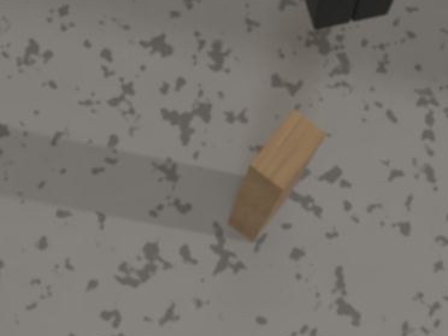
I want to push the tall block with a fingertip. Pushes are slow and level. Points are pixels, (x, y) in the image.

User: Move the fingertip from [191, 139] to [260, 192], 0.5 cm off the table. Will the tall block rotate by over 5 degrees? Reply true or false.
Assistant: true
